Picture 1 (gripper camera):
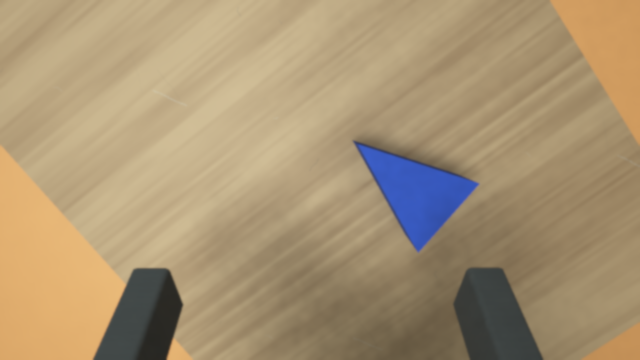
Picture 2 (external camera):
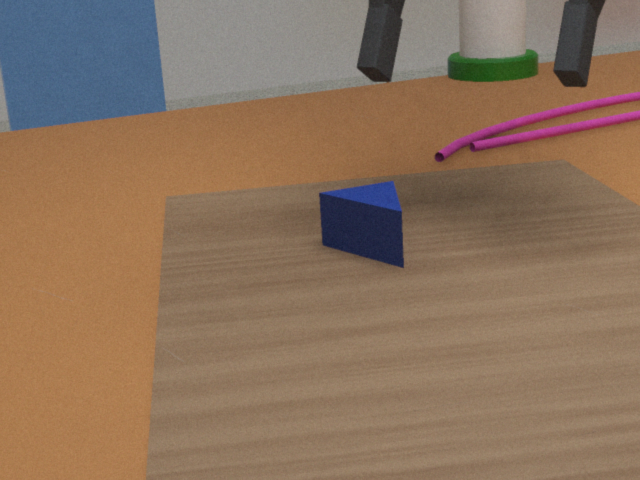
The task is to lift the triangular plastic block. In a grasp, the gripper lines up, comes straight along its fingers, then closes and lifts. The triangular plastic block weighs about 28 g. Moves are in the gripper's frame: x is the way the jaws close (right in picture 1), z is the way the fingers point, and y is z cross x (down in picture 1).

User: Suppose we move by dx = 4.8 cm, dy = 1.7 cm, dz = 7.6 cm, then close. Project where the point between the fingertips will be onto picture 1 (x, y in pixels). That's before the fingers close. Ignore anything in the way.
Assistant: [416, 174]

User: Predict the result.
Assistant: It's held firmly, and lifts cleanly.

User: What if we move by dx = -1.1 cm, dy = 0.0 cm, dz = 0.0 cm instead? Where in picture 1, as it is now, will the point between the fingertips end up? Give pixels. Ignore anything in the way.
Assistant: [284, 287]

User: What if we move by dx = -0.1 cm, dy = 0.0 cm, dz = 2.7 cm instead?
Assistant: [316, 224]

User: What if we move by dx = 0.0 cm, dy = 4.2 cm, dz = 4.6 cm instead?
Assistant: [318, 256]

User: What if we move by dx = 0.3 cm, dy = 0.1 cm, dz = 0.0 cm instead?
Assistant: [326, 288]
